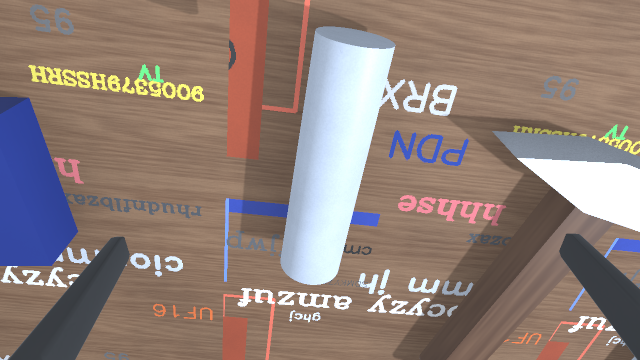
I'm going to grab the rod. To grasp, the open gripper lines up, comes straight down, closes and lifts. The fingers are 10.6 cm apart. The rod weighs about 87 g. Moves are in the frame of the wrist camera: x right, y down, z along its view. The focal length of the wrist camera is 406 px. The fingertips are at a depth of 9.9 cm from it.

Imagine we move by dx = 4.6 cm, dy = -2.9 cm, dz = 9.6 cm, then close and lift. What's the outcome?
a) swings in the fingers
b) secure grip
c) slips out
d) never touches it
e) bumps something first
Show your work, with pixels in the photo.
Open fingertips: [319, 152] and [538, 152]
Their height above the table: 1.0 cm
Way in: a finger hits the rod at [319, 180].
Answer: e

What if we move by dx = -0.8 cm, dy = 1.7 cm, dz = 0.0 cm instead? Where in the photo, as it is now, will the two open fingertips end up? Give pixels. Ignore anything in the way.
[92, 314] and [528, 310]
